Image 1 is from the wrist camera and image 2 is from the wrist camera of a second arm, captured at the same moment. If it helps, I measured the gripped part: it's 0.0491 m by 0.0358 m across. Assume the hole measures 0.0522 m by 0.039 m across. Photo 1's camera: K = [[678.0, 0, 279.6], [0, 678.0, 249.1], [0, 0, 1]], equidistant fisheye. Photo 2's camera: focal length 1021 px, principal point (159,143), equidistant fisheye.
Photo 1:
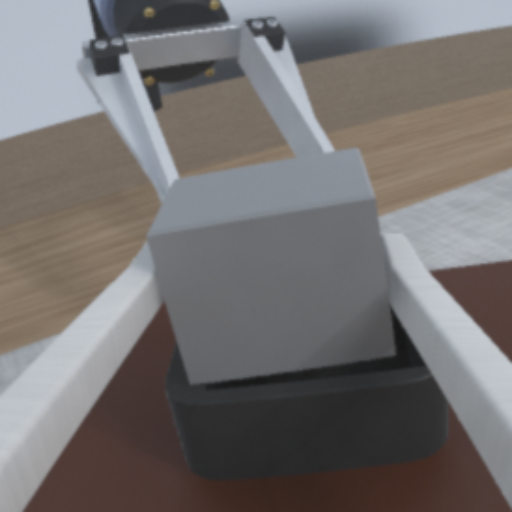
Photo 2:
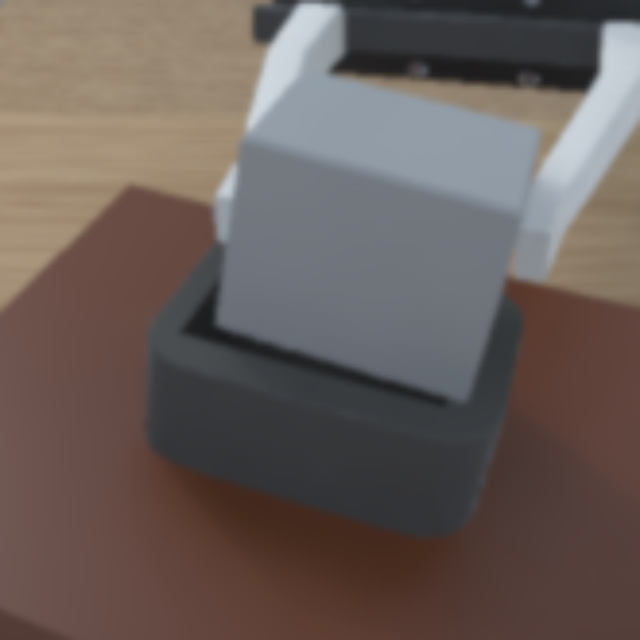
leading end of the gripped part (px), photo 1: (292,333)
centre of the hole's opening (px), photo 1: (312,335)
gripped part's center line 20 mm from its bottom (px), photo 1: (278,264)
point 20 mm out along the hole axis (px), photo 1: (303,266)
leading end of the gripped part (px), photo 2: (362,315)
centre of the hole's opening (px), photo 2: (336,314)
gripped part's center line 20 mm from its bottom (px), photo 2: (381,230)
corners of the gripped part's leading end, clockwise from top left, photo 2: (278,242), (489,303), (461,401), (221,326)
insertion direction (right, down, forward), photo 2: [-0.04, 0.90, 0.44]
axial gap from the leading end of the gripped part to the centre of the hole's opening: 1 mm
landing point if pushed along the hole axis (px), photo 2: (361,320)
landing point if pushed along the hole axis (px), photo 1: (293,337)
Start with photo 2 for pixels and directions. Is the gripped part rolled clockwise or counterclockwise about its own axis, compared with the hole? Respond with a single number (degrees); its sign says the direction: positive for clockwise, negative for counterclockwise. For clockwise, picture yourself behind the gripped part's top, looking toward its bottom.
0
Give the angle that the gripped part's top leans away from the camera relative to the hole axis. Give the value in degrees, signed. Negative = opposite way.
-1
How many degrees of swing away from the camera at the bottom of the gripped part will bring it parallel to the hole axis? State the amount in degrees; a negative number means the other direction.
-1
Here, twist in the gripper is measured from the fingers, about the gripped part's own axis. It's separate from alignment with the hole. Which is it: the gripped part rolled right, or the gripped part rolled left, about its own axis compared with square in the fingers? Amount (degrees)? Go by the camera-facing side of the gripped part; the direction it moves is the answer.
0°
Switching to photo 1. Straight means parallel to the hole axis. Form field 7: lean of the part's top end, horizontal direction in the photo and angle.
Left, 3°
